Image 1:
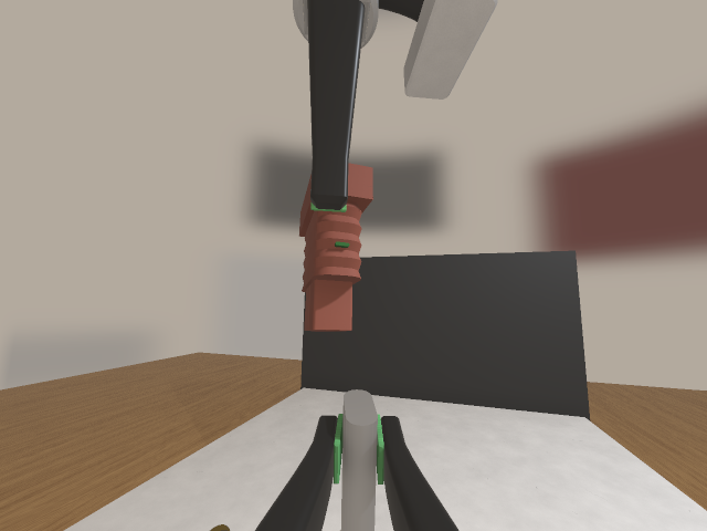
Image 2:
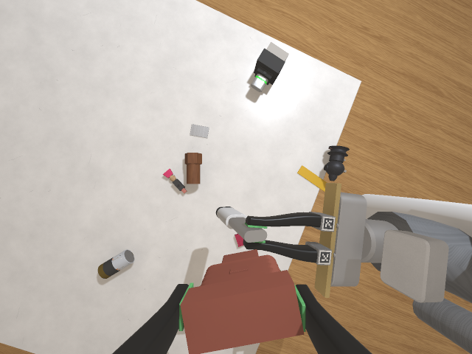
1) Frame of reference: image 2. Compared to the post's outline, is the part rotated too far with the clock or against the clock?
against
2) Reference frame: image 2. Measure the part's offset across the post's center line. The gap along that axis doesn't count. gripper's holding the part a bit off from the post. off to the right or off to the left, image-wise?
to the left
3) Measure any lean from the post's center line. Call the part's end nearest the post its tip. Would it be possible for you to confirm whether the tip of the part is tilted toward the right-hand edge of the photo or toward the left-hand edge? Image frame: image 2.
It is tilted toward the right-hand edge.
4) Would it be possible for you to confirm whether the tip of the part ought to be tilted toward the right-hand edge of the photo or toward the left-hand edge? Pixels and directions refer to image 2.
It ought to be tilted toward the left-hand edge.
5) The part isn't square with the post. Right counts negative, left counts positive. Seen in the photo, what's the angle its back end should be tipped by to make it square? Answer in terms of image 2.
-18°
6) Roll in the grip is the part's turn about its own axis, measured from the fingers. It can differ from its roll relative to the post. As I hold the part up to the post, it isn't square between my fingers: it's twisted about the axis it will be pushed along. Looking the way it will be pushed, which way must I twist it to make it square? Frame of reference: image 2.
Clockwise
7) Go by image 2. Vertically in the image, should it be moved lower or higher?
Higher
